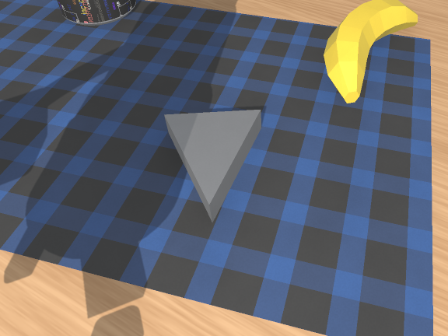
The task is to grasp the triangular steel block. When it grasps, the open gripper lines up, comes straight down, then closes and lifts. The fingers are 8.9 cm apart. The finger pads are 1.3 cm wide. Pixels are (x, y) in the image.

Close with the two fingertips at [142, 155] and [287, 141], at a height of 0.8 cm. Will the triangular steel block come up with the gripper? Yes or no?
Yes
